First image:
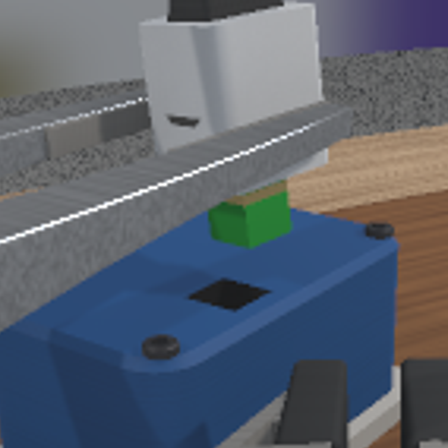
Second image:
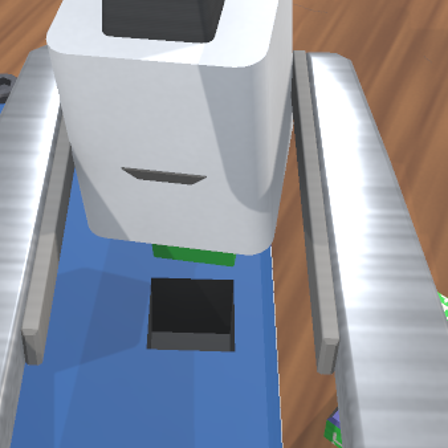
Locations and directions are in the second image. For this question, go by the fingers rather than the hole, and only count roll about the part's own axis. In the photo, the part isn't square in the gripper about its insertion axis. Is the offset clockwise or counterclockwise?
Clockwise
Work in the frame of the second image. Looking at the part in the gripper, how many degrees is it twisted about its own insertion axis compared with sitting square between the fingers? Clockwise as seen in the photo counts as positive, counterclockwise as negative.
10.2°
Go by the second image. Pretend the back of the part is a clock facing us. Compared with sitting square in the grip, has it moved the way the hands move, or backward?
It has moved the way the hands move, 10.2°.
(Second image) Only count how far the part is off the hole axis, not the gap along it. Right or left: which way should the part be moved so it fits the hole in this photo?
left
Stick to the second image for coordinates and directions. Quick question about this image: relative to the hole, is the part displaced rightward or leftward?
It's displaced rightward.
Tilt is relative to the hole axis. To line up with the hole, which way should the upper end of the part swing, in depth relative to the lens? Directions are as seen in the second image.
Away from the lens
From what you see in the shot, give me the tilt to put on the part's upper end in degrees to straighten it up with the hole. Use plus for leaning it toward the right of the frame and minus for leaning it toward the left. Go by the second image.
5.2°
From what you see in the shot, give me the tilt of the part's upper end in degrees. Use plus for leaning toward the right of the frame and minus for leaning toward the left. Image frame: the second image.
-5.2°
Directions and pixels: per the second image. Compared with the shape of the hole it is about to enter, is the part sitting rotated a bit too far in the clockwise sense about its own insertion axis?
Yes
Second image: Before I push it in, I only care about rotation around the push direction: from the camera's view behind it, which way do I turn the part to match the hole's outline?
Counterclockwise
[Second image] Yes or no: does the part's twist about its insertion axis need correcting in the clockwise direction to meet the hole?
No
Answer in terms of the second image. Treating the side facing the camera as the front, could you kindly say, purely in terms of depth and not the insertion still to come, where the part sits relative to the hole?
Behind it
